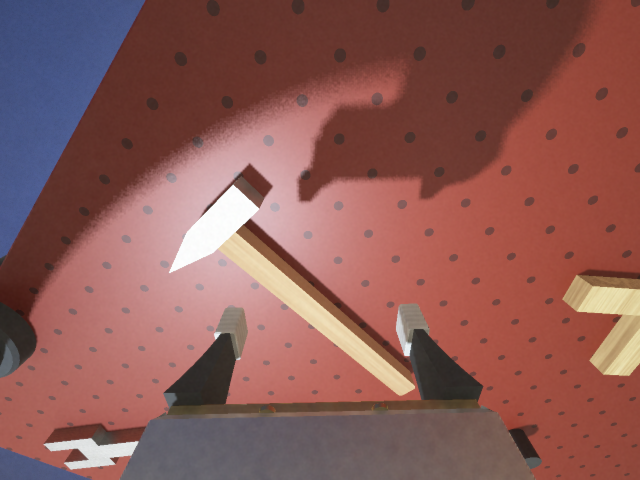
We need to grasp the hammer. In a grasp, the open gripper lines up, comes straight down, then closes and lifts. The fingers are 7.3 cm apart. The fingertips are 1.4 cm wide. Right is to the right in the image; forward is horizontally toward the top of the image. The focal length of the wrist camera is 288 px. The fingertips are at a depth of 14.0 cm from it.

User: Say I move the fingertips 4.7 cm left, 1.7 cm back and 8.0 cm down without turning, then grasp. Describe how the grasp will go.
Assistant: A finger hits the hammer on the way in.

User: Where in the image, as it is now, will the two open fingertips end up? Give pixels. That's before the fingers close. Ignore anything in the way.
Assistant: [209, 263] and [305, 261]

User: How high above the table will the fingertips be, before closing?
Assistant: 1.2 cm

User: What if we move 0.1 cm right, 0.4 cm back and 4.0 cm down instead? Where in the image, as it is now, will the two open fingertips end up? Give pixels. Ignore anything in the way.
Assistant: [263, 279] and [382, 277]

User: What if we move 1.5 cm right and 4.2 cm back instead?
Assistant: [282, 377] and [415, 375]

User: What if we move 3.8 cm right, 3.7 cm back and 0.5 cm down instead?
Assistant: [323, 364] and [453, 361]

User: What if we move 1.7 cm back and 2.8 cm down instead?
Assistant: [259, 309] and [381, 306]

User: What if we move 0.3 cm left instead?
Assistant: [240, 320] and [390, 317]

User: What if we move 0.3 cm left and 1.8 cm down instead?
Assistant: [248, 296] and [383, 293]

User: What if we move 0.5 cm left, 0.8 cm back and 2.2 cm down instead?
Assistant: [247, 303] and [376, 301]
